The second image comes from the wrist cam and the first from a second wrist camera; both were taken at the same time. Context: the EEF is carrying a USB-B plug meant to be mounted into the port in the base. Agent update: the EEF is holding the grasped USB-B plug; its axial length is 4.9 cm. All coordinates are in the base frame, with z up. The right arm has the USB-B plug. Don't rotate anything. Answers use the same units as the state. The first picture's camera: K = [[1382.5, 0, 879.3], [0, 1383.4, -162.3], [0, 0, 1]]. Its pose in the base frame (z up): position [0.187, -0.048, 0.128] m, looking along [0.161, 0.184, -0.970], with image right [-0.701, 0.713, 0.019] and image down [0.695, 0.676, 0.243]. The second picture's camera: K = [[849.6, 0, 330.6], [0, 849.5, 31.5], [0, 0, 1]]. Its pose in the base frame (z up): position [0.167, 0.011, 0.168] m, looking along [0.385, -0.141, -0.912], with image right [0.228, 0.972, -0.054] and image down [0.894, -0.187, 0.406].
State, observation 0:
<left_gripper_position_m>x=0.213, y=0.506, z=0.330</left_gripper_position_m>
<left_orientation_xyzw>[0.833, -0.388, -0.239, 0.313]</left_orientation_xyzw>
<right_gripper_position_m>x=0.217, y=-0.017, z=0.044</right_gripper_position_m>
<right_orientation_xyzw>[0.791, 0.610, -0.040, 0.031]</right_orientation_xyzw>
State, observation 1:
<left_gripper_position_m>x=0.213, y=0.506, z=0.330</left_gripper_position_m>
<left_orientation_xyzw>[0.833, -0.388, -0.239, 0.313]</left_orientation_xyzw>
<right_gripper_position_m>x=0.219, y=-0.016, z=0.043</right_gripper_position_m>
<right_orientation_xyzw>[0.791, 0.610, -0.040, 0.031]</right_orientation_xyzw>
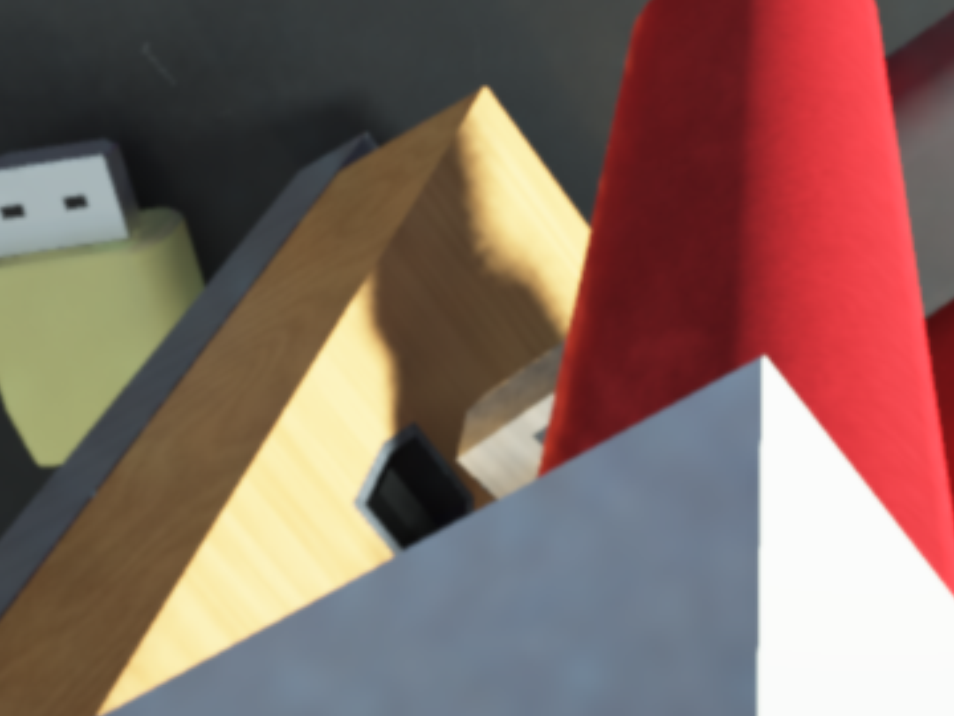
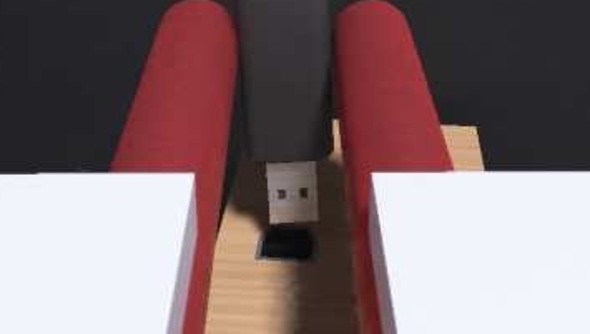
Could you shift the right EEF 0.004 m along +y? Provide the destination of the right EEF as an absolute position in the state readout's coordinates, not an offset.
x=0.219, y=-0.012, z=0.043

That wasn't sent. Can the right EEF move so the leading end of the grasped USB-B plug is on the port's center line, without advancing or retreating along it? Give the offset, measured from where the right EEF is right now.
x=0.000, y=-0.001, z=0.002
